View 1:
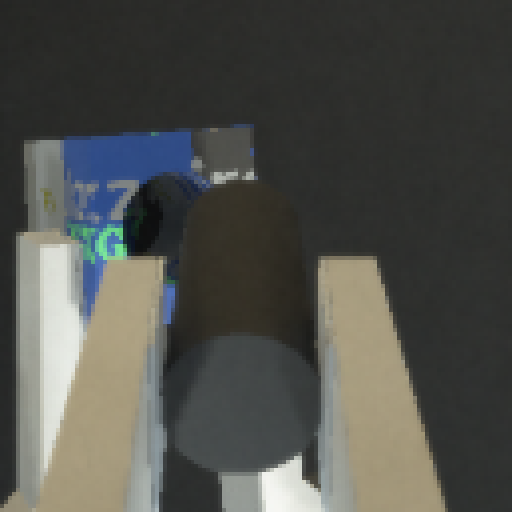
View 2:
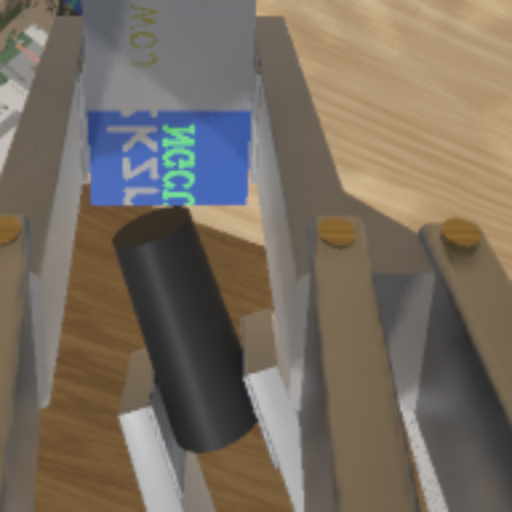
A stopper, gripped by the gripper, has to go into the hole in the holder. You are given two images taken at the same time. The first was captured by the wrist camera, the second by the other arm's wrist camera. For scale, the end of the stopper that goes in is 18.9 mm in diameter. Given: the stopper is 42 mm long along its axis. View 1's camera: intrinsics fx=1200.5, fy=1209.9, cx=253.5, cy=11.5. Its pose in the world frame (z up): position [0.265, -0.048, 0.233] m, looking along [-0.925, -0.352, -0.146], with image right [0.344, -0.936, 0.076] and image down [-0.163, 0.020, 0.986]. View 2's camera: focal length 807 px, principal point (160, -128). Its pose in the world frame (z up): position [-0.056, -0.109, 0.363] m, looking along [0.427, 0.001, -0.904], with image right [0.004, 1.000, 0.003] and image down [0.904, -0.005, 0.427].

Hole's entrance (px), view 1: (176, 227)
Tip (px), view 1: (241, 231)
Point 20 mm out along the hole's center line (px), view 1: (214, 235)
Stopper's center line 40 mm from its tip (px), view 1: (241, 394)
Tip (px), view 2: (151, 226)
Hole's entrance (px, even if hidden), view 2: (170, 148)
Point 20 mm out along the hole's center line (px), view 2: (170, 222)
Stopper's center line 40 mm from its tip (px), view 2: (214, 407)
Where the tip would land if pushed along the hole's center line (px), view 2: (150, 147)
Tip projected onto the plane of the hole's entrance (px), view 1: (199, 224)
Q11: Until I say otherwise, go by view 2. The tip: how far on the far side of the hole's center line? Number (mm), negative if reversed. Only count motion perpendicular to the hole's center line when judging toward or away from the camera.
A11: +0.2
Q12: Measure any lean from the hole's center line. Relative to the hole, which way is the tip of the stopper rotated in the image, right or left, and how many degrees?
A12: Left, 19 degrees
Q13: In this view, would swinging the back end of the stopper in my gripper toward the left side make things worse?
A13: No
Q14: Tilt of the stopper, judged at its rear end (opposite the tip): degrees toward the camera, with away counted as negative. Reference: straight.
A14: 26°
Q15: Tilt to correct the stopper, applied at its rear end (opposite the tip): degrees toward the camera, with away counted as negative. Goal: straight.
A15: -26°
